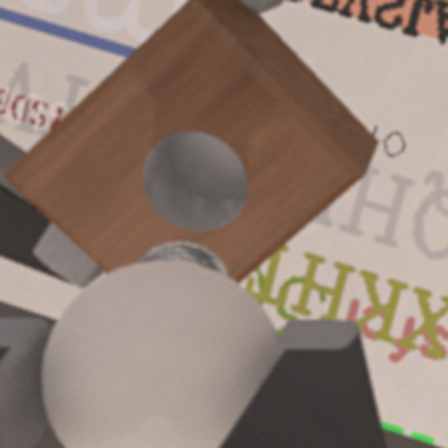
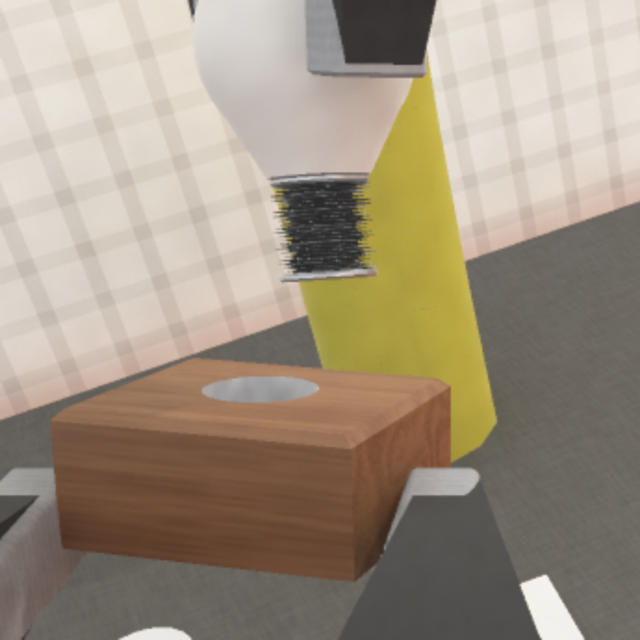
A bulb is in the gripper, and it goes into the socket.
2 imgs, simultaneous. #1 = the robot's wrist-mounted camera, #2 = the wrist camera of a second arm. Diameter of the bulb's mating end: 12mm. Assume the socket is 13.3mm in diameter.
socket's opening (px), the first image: (195, 182)
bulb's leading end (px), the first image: (182, 284)
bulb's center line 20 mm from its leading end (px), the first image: (171, 351)
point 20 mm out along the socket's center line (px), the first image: (156, 236)
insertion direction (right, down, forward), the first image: [-0.02, -0.42, 0.91]
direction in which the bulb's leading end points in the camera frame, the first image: [-0.18, -0.42, 0.89]
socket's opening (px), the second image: (260, 389)
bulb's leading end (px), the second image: (328, 279)
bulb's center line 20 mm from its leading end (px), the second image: (312, 106)
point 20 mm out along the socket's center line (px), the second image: (253, 217)
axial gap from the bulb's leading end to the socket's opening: 12.2 mm
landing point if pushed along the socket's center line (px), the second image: (331, 380)
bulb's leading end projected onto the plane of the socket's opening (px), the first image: (204, 249)

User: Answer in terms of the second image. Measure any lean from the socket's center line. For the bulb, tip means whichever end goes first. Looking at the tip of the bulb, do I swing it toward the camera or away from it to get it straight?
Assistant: Away

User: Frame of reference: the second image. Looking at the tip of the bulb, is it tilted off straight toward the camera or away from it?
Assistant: Toward

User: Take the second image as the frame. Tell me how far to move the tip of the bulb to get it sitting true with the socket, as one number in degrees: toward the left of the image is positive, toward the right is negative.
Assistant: 3°

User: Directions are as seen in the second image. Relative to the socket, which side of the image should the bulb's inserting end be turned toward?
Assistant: Left

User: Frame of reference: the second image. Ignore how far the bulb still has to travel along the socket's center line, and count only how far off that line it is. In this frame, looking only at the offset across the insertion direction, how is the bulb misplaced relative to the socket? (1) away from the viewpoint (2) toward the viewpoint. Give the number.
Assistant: 1

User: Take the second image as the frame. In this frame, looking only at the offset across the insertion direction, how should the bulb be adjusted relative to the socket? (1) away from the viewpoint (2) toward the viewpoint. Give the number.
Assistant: 2

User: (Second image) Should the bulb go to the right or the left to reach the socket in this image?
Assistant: The left

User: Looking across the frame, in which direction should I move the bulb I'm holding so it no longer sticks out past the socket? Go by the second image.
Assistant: To the left.

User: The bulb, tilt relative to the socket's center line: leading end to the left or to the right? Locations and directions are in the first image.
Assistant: left

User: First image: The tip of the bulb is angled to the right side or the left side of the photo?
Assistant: It is angled to the left side.
